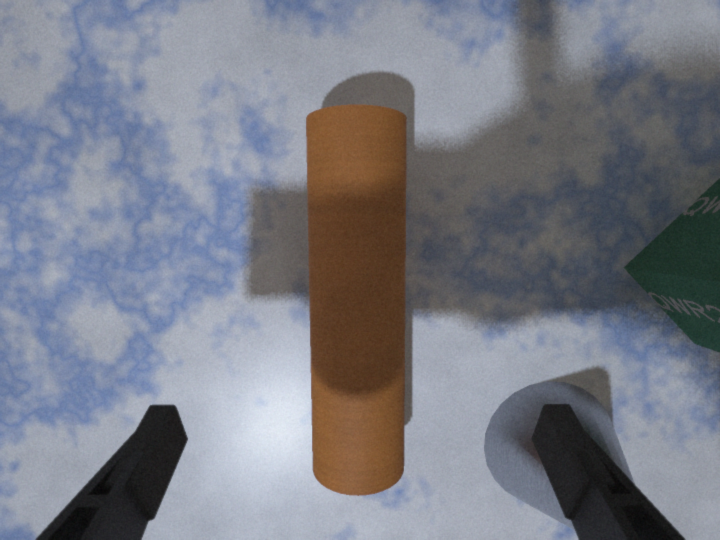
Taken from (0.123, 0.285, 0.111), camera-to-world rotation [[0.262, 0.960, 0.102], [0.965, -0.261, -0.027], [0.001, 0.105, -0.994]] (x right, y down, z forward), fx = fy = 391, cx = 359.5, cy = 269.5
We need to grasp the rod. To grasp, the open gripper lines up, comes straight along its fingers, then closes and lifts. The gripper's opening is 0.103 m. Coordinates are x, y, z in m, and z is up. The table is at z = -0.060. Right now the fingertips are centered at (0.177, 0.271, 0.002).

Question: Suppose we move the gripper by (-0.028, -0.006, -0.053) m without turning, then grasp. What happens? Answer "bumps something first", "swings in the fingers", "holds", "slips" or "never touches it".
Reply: holds

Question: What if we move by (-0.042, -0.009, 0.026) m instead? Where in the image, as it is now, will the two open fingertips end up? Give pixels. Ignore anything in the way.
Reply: (32, 313) and (509, 313)

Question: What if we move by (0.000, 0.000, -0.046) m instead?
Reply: (233, 366) and (485, 366)

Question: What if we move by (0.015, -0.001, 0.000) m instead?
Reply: (195, 469) and (544, 468)
